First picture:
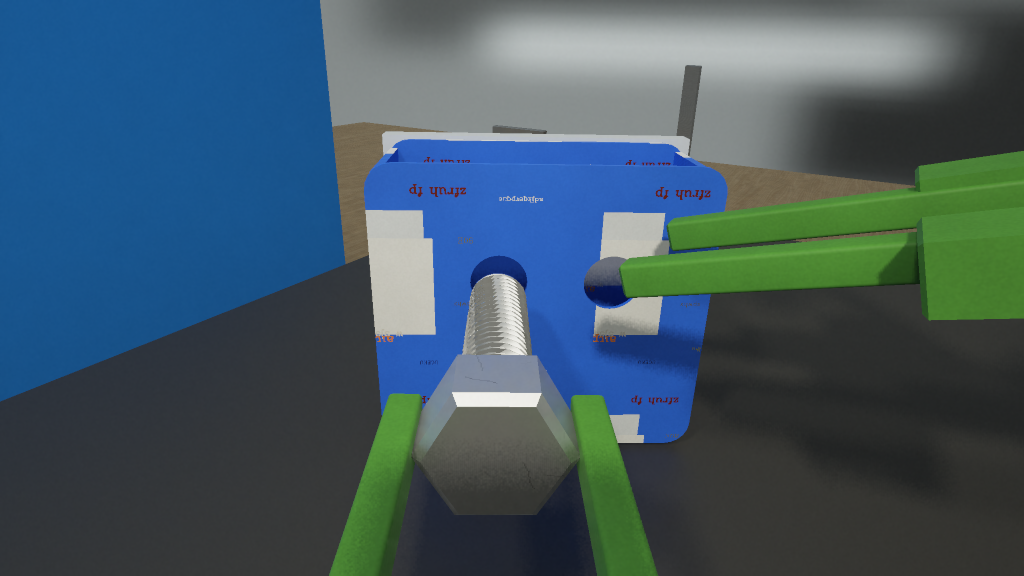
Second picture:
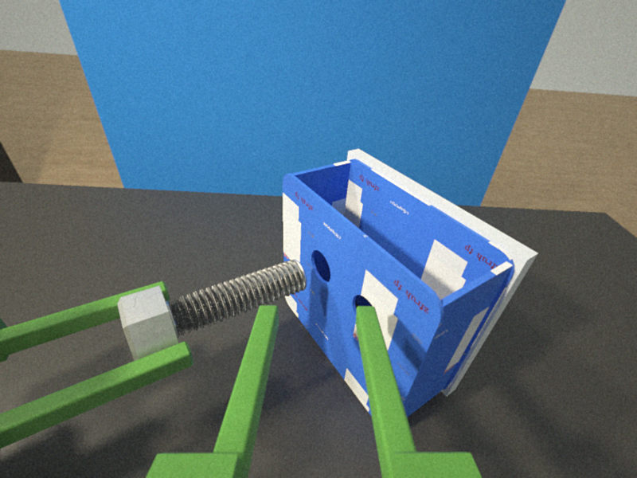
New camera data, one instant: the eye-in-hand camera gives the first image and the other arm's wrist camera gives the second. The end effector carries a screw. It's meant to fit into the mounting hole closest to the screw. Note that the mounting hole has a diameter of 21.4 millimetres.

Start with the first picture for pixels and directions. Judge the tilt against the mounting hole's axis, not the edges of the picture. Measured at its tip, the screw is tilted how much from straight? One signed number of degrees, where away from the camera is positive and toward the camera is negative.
+1.8°
